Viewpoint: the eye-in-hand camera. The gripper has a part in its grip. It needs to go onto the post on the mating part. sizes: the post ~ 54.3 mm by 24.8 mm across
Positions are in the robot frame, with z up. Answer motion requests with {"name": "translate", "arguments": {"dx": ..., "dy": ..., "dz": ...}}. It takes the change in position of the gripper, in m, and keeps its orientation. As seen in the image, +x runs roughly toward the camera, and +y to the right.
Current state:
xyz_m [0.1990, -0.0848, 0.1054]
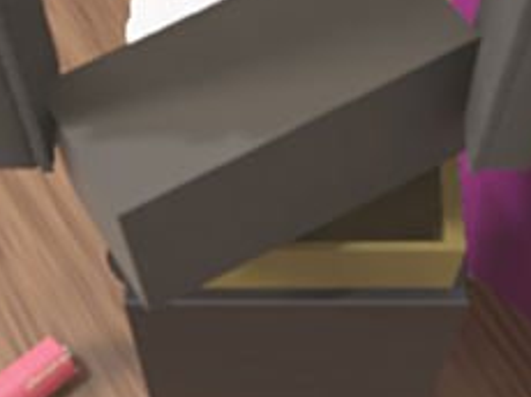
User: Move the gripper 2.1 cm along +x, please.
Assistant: {"name": "translate", "arguments": {"dx": 0.0210, "dy": 0.0000, "dz": 0.0000}}
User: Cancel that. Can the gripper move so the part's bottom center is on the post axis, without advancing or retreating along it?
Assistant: {"name": "translate", "arguments": {"dx": -0.0002, "dy": 0.0049, "dz": 0.0000}}
